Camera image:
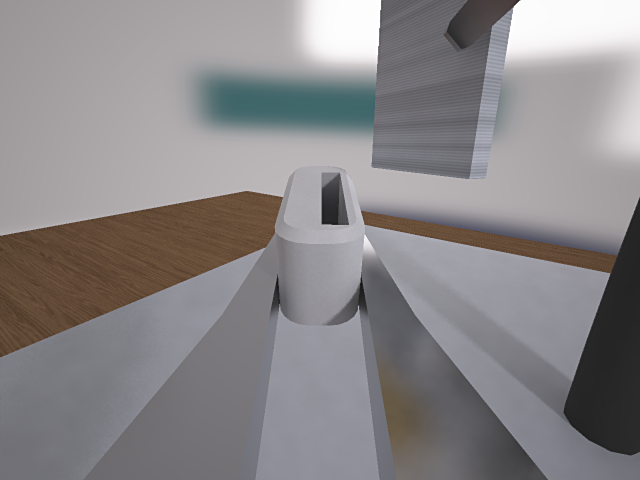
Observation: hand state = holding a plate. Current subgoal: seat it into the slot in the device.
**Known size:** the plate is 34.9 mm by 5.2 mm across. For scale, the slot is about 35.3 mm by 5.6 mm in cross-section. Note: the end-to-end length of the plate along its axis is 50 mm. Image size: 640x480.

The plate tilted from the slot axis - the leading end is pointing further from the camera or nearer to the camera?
nearer
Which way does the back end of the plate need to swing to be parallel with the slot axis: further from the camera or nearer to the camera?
nearer
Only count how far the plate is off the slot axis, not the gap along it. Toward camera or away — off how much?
9.9 mm away from the camera.
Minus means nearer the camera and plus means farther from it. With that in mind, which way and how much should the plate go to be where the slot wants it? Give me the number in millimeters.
-9.9 mm
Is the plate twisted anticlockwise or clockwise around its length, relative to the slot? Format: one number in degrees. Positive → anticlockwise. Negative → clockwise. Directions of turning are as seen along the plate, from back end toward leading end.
+27
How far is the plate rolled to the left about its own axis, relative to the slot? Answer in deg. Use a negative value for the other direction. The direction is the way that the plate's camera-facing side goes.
-27
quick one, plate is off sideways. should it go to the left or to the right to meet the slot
to the left
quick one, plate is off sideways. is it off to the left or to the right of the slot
to the right
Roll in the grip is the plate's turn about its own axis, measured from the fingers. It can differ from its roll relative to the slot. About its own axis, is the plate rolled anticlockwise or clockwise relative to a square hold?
anticlockwise
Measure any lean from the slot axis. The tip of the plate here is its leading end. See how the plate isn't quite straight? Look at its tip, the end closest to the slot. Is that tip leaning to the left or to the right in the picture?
Right
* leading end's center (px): x=418, y=172
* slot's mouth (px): x=332, y=193
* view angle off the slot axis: 69°
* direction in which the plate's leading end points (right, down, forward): [-0.01, 0.95, 0.30]
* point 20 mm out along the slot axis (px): x=335, y=107
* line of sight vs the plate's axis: 85°
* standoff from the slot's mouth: 4.0 mm
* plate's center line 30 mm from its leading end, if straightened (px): x=441, y=34
